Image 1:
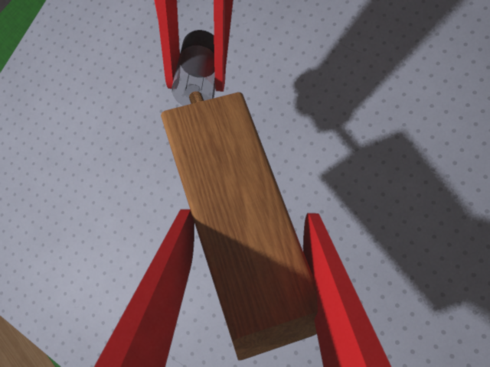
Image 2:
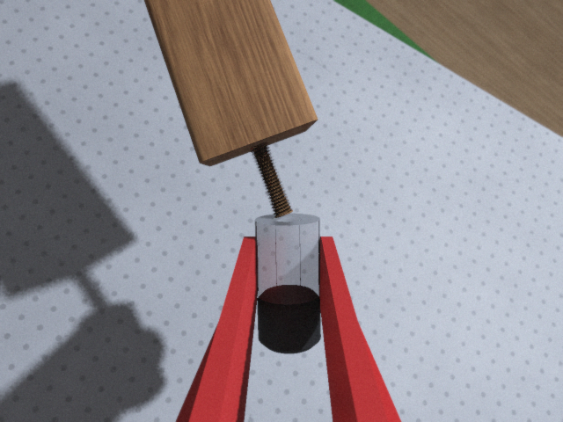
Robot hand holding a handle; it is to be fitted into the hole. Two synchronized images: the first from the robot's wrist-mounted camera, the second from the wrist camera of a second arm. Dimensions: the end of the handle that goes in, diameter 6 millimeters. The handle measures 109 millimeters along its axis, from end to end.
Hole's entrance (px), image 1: (193, 92)
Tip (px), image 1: (195, 96)
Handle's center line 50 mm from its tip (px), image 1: (225, 183)
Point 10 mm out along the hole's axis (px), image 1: (190, 106)
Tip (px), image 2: (284, 214)
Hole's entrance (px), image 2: (287, 219)
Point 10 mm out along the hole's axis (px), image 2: (286, 184)
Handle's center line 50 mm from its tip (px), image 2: (223, 50)
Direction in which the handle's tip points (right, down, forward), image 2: [0.35, 0.94, 0.08]
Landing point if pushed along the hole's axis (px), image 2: (284, 218)
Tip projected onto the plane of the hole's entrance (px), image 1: (195, 94)
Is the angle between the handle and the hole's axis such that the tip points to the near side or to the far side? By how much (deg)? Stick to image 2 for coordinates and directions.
Near side, 5°
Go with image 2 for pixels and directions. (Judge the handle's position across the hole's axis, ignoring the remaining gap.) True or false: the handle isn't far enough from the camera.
False
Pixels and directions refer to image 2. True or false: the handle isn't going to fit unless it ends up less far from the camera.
True
